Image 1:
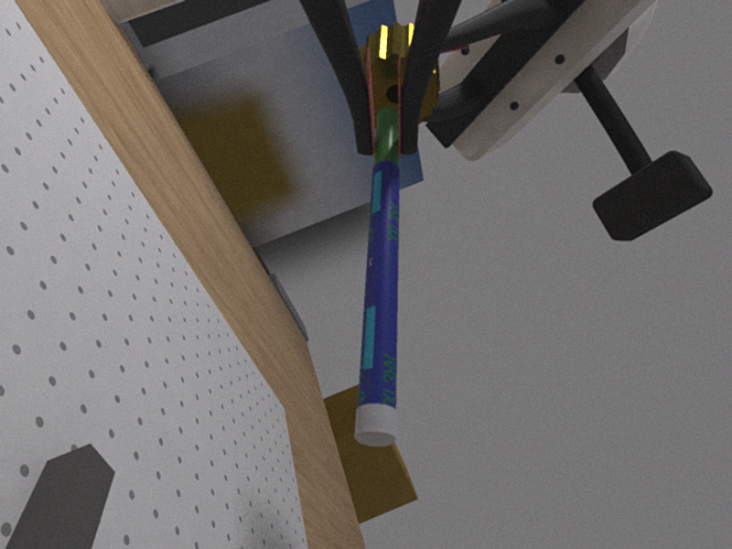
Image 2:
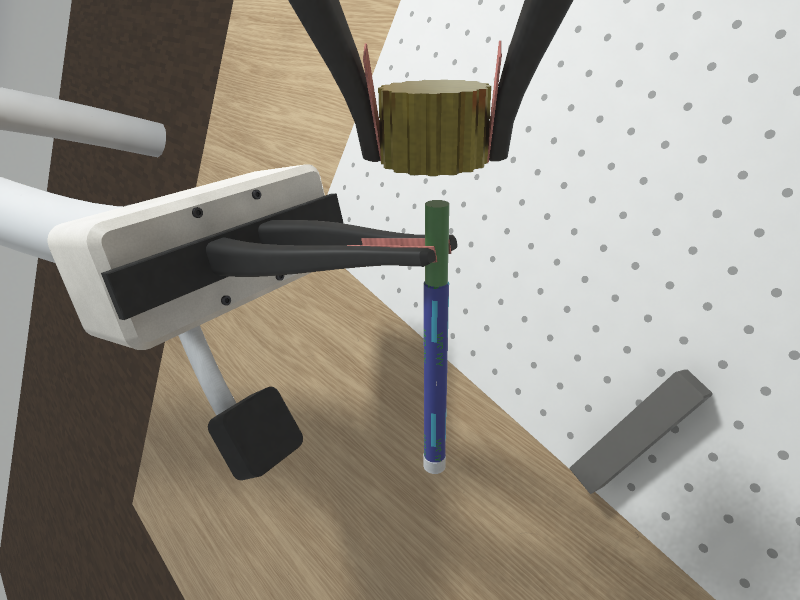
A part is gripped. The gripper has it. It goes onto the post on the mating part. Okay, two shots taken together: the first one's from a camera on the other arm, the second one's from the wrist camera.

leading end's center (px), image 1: x=396, y=94
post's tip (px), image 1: x=388, y=116
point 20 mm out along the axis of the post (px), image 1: x=389, y=85
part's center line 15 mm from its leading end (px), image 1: x=397, y=72
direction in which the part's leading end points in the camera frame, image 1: [-0.06, 0.80, -0.59]
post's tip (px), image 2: x=437, y=203
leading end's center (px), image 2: x=433, y=162
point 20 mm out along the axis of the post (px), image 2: x=437, y=143
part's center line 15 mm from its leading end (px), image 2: x=434, y=113
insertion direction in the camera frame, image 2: [0.03, 0.89, 0.46]
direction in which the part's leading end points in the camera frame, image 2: [0.03, 0.88, 0.47]
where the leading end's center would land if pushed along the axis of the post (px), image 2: x=433, y=206
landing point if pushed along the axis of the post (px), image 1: x=396, y=117
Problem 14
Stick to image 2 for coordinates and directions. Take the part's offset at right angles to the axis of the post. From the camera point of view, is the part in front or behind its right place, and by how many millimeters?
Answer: In front, 2.8 mm
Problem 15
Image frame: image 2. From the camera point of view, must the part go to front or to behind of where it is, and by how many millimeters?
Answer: To behind, 2.8 mm
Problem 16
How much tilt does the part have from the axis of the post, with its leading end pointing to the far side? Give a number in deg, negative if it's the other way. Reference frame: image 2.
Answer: 0
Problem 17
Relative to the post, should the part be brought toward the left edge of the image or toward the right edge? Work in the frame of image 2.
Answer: It should be brought toward the right edge.
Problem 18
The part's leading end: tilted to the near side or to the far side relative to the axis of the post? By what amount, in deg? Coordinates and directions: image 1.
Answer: 0°
